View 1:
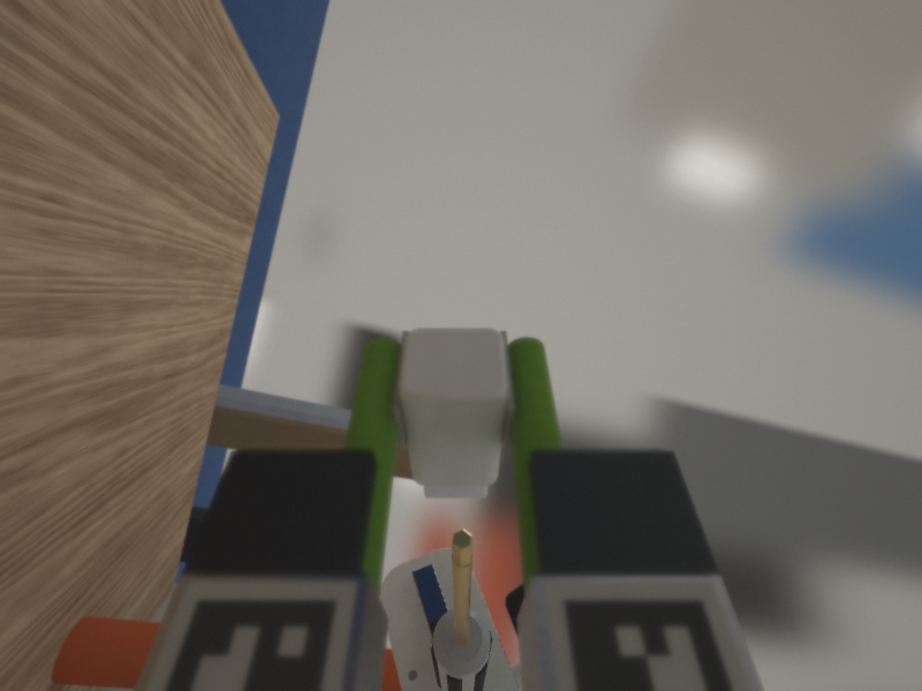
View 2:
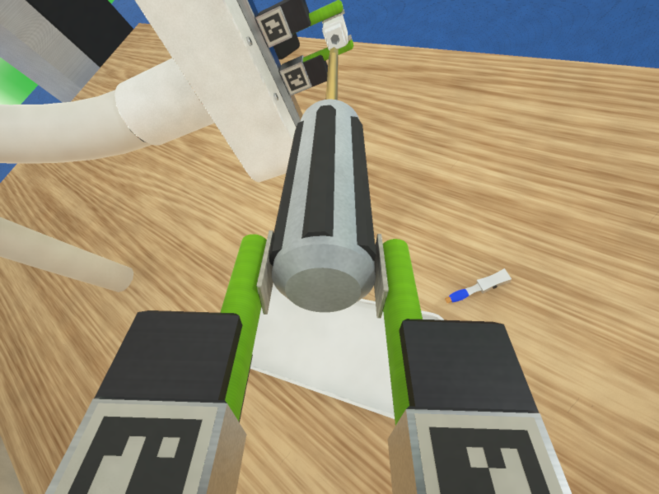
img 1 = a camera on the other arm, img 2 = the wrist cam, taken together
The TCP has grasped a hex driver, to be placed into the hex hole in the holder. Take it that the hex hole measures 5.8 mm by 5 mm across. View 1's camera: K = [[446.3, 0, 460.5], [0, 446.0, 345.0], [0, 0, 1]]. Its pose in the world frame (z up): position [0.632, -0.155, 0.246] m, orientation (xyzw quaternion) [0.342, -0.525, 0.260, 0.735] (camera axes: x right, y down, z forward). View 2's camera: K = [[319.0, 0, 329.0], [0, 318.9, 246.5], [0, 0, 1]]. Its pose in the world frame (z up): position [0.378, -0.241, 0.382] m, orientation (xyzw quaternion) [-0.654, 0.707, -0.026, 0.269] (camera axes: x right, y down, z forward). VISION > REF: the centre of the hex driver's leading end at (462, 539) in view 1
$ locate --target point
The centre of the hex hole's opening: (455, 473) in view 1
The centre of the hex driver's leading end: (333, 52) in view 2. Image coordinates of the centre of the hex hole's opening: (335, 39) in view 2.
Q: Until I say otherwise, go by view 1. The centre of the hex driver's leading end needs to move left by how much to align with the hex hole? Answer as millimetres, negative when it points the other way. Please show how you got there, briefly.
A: Tip at (462, 539), hex hole at (455, 473)
Gap along the axis ≈ 28.7 mm
Pushed straight in, it lands at (462, 472)
Its miss has a component of 6.7 px right
Scale that way ≈ 5.61 px/mm
Offset = 6.7 / 5.61 = 1.2 mm
So: 1.2

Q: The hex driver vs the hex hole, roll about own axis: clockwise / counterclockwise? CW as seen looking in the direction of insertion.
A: Clockwise

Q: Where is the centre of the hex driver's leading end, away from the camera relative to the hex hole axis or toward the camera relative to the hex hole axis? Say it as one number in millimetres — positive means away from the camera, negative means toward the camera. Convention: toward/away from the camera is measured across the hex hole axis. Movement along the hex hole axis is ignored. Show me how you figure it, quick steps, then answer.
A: View 1: tip at (462, 539), hex hole at (455, 473)
View 2: tip at (333, 52), hex hole at (335, 39)
Let g be the gap along the axis, d the offset away from view 1's camera, and s the offset to the right in view 1
s ≈ 1.2 mm
In view 1 it looks 14.2 mm out along the axis: 0.5 g - 0.87 d + 0.01 s = 14.2
In view 2 it looks -0.4 mm across the axis (right is positive): 0.93 d - 0.37 s = -0.4
Solving: g = 28.5 mm, d = 0.0 mm
So: 0.0
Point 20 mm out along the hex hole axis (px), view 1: (456, 522)
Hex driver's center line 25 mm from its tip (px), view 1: (461, 578)
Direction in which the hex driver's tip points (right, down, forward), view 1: [0.00, -0.72, -0.70]
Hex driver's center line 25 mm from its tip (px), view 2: (333, 68)
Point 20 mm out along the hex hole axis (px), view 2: (334, 49)
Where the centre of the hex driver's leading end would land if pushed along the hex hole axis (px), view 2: (334, 37)
